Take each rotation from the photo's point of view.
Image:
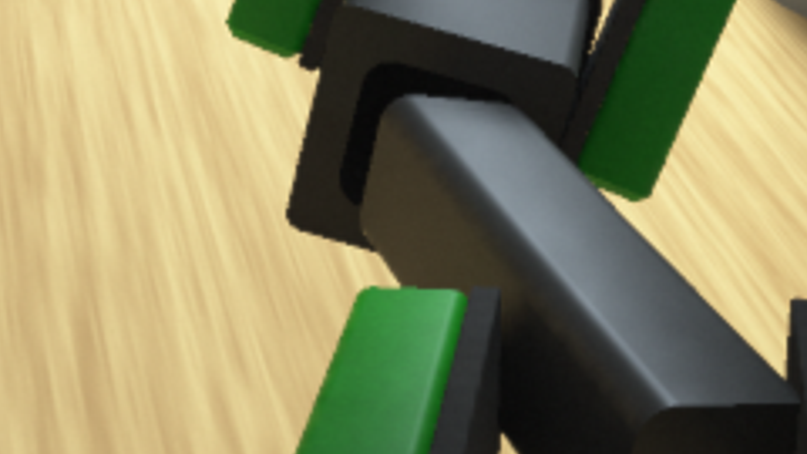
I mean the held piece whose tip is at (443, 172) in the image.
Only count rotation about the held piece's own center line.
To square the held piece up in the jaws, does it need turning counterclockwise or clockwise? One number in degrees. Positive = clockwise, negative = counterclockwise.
-14.2
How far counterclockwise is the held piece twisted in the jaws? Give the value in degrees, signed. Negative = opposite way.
-14.2
